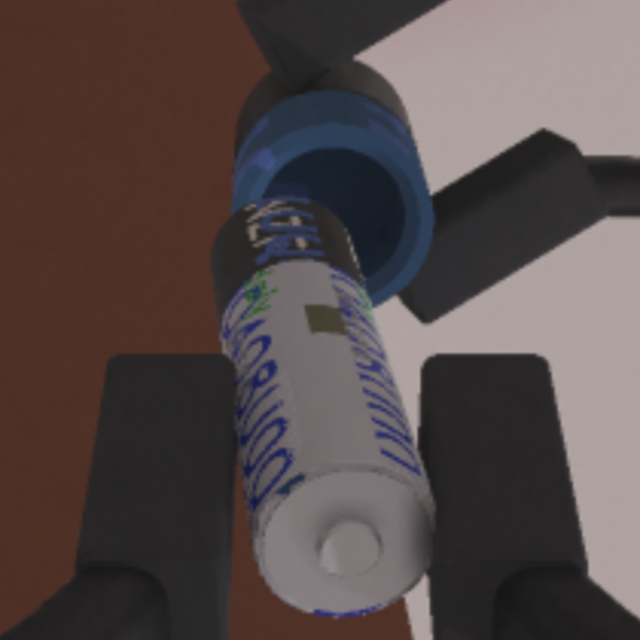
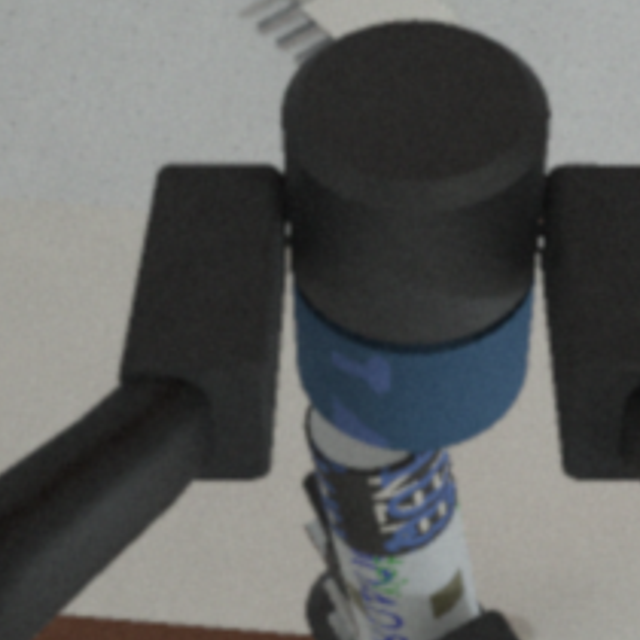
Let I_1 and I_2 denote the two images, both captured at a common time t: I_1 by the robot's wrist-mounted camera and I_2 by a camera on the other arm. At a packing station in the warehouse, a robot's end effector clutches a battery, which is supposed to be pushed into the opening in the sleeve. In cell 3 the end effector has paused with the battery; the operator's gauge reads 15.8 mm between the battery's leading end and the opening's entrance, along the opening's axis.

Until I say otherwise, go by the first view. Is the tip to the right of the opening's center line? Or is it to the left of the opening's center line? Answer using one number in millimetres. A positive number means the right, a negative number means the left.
-5.6

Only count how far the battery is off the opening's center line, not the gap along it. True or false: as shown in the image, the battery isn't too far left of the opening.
False

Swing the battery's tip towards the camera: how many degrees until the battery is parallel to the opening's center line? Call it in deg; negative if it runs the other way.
-6

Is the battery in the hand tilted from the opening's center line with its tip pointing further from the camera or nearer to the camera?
Nearer

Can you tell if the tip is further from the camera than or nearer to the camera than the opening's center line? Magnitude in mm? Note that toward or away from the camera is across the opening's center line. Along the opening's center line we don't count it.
1.8 mm nearer

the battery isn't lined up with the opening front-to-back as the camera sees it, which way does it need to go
back, away from the camera

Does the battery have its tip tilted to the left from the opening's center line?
Yes

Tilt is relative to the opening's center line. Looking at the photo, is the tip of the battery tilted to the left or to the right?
To the left.

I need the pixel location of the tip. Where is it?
[281, 259]

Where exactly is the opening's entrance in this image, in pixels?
[332, 222]

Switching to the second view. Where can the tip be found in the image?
[371, 415]

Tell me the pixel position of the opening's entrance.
[412, 355]

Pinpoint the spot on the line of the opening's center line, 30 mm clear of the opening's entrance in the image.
[409, 527]

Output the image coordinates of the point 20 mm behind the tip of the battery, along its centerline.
[397, 525]

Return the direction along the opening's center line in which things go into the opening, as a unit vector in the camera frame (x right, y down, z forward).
[0.01, -0.68, -0.74]

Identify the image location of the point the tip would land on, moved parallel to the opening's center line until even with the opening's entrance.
[370, 319]

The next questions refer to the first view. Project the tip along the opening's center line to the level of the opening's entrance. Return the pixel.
[279, 210]
